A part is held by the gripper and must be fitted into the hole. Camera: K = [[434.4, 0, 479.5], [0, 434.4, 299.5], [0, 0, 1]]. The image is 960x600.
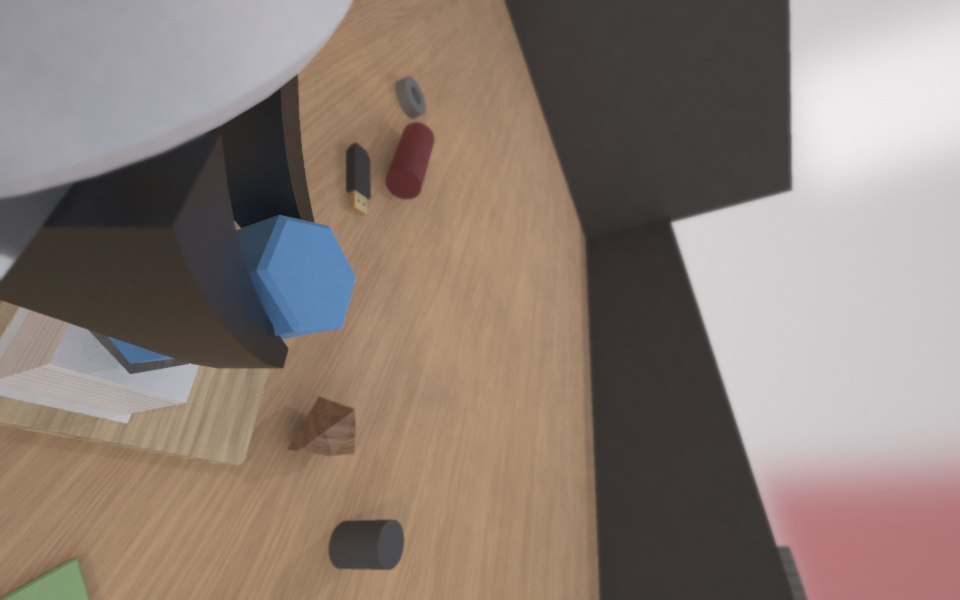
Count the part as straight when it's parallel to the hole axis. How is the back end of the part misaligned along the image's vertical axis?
Tilted down

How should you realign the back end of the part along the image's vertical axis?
Tilt it up

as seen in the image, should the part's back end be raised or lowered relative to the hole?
it should be raised.

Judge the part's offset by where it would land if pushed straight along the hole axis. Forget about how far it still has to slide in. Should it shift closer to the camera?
No

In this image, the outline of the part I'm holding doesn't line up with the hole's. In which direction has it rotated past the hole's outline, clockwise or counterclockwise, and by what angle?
Clockwise, 3°.

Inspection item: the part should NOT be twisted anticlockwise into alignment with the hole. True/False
False

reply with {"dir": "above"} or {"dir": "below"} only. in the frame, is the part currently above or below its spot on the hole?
{"dir": "above"}

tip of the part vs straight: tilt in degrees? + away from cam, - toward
+2°
